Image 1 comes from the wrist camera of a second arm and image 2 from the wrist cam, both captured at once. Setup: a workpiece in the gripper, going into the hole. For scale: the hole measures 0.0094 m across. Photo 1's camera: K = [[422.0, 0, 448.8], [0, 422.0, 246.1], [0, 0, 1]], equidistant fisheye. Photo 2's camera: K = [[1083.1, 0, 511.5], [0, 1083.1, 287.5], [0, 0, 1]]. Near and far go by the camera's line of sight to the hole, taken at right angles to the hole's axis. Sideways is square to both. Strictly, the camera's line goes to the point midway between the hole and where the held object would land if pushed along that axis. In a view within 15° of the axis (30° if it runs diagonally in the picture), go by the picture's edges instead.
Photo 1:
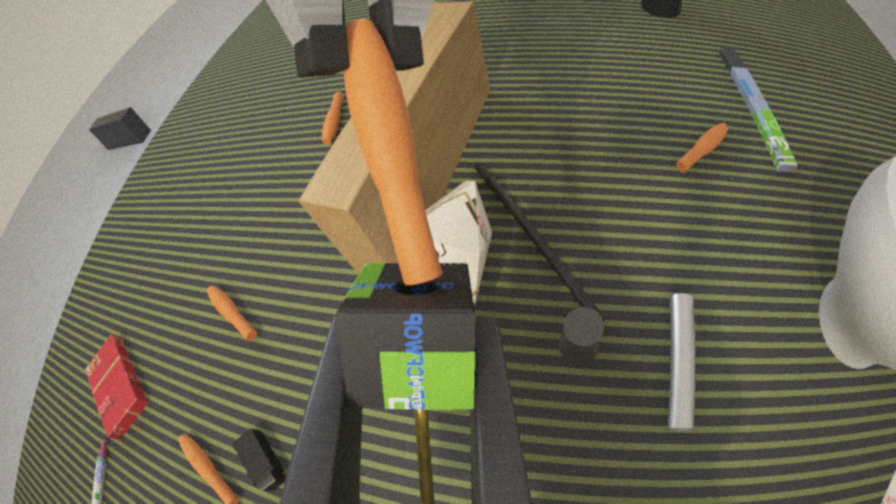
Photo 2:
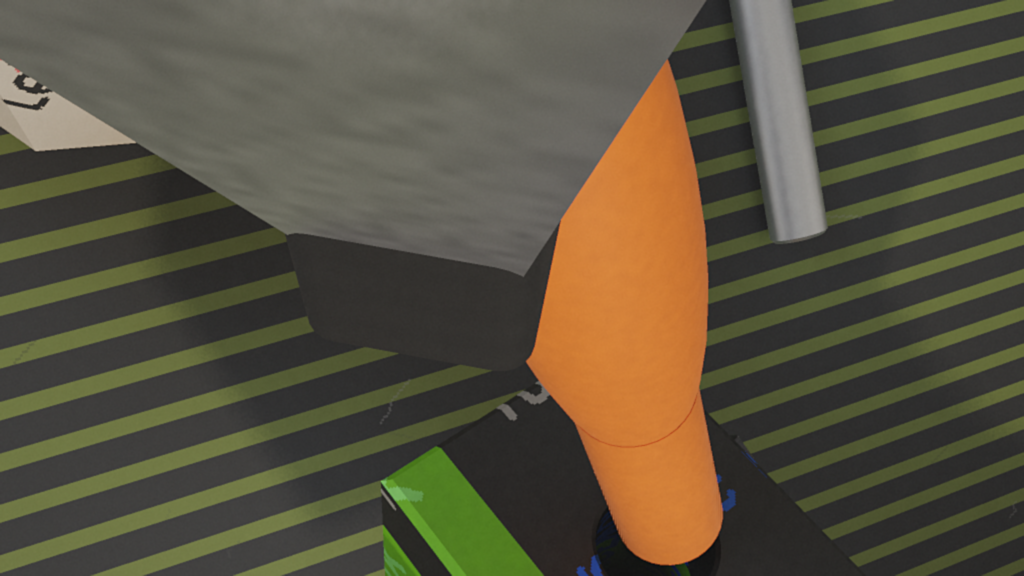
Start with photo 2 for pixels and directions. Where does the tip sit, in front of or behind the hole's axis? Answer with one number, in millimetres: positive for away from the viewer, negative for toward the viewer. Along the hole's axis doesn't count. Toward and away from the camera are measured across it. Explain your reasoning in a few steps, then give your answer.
Photo 2: tip at [669, 515], hole at [656, 542]
Photo 1: tip at [423, 279], hole at [415, 286]
Let g be the gap along the axis, d the offset away from photo 2's camera, and s the offset to the right in photo 2
s ≈ 0.0 mm
In photo 2 it looks 2.2 mm out along the axis: 0.44 g + 0.9 d = 2.2
In photo 1 it looks 1.5 mm out along the axis: 0.93 g + 0.12 d - 0.33 s = 1.5
Solving: g = 1.4 mm, d = 1.8 mm
Answer: +1.8

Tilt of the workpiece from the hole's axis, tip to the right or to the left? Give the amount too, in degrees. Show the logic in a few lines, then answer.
Tip at [669, 515]
30 mm back along its center line: [605, 297]
If it were straight, that would be at [774, 282]
The difference has a component of 146.4 px to the left
At about 18.29 px/mm, that's 146.4 / 18.29 = 8.0 mm
Its back end leans asin(8.0 / 30) = 15° that way, so its tip points to the right
Answer: right, 15°

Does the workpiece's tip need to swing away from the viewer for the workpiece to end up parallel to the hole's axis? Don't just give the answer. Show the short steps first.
Tip at [669, 515]
30 mm back along its center line: [605, 297]
If it were straight, that would be at [774, 282]
The difference has a component of 64.5 px toward the viewer
At about 14.2 px/mm, that's 64.5 / 14.2 = 4.5 mm
Its back end leans asin(4.5 / 30) = 9° that way, so its tip points away from the viewer
Answer: no
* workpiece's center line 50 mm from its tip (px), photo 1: [365, 55]
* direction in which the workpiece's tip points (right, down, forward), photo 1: [0.26, 0.96, 0.08]
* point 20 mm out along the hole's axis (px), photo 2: [715, 411]
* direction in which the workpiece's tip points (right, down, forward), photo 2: [0.23, 0.57, 0.79]
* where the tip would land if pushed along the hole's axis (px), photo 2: [665, 522]
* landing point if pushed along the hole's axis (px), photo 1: [423, 285]

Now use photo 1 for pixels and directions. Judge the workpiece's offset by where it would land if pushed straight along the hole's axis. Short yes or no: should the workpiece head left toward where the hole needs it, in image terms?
Yes

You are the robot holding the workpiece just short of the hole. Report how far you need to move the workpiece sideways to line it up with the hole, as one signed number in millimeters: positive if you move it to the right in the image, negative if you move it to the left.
-1.7 mm
